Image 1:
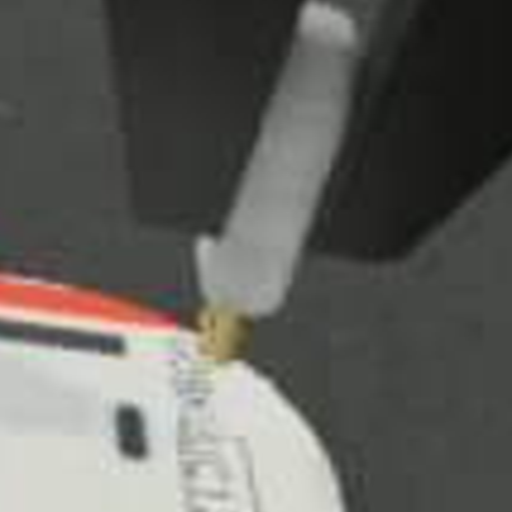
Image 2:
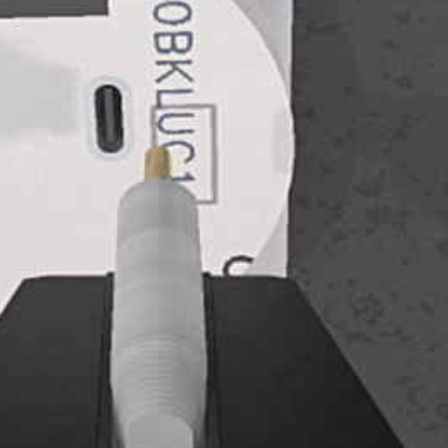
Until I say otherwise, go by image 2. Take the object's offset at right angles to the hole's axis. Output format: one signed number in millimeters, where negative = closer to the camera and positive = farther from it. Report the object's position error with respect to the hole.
-0.8

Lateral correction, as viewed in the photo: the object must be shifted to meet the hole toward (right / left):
Left

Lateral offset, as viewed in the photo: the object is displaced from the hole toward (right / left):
Right
